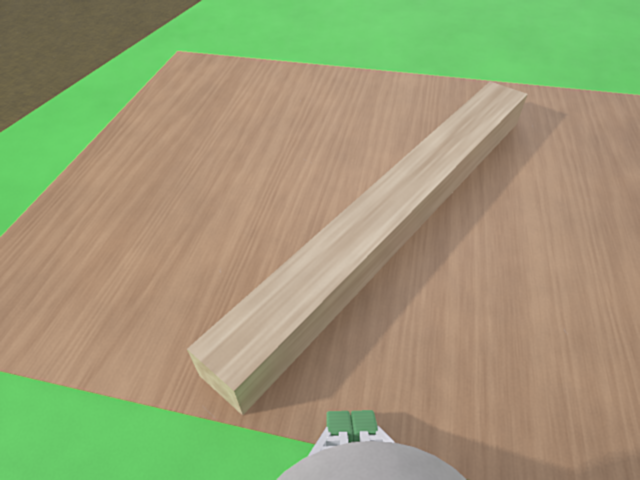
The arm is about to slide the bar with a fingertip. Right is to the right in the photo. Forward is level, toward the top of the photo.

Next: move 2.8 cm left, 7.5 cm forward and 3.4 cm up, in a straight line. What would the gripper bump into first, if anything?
The bar
